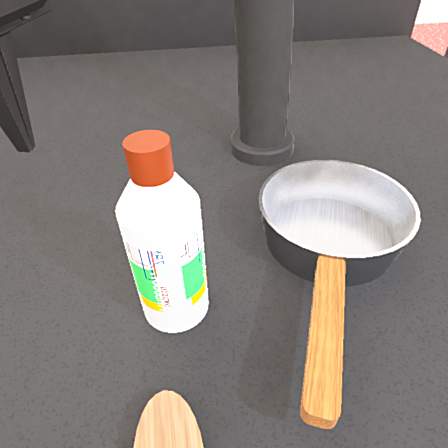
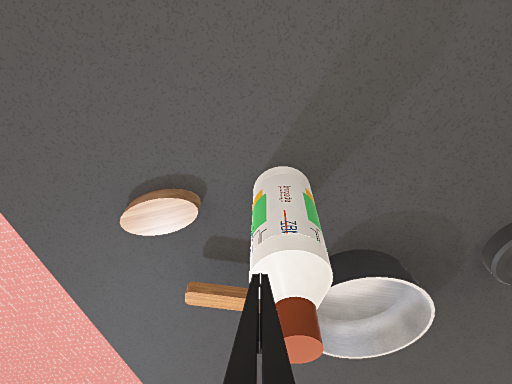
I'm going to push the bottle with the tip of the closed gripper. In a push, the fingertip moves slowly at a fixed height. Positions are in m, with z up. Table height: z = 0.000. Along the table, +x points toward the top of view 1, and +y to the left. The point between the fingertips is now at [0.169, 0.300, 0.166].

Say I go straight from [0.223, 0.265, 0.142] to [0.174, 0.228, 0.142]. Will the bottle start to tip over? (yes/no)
yes
